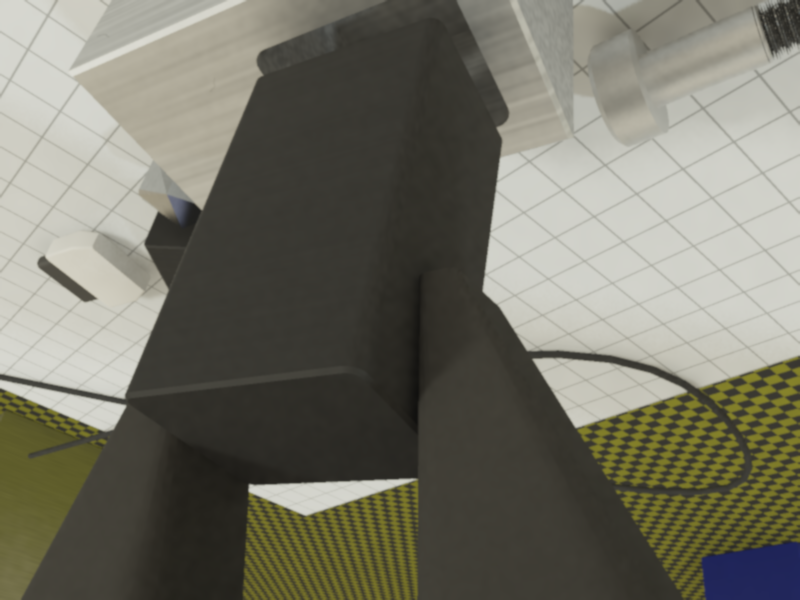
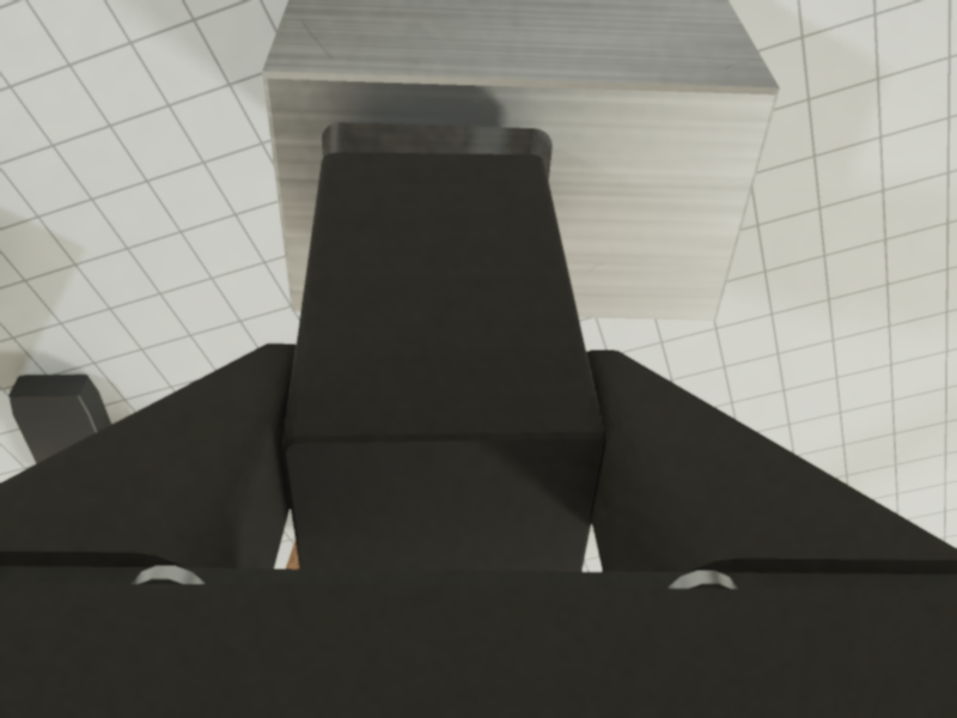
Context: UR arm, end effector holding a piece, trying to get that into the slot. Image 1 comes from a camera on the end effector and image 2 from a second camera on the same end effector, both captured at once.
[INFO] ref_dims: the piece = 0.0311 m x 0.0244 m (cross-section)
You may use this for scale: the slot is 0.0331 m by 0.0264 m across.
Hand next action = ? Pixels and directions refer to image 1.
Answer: It's lined up and straight, so guide it straight in.
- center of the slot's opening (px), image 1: (383, 89)
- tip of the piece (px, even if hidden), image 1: (380, 111)
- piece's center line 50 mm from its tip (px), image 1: (301, 406)
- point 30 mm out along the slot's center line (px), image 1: (351, 234)
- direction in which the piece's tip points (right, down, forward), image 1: [0.16, -0.81, 0.56]
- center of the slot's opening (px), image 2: (436, 205)
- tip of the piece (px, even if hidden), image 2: (433, 226)
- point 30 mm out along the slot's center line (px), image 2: (432, 333)
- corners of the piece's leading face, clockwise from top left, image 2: (323, 154), (542, 155), (529, 290), (334, 290)
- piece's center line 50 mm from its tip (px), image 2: (443, 489)
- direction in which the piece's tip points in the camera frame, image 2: [-0.06, -0.67, 0.74]
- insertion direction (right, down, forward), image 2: [-0.02, -0.67, 0.74]
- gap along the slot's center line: 0.0056 m
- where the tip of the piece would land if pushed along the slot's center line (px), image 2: (434, 206)
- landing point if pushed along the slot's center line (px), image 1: (385, 87)

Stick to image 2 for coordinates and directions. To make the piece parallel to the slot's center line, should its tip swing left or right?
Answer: right

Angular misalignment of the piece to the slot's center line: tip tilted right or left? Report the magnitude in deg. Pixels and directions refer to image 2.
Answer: left, 2.4°

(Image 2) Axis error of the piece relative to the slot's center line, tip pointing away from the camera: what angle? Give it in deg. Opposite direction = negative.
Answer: +0.2
